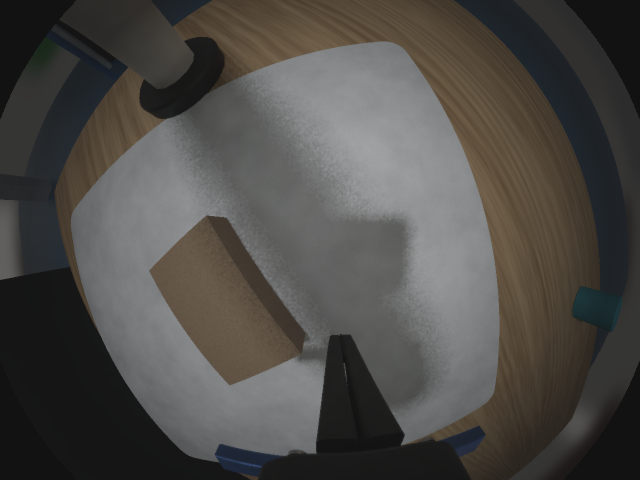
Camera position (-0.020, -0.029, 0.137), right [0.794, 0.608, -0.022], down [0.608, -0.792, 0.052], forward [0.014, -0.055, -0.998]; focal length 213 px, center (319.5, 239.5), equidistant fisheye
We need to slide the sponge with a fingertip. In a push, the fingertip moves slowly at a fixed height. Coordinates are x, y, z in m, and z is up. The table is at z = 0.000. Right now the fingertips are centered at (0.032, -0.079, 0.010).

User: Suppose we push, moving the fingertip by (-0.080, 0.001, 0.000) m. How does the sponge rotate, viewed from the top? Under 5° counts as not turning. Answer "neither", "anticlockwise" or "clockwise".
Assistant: anticlockwise
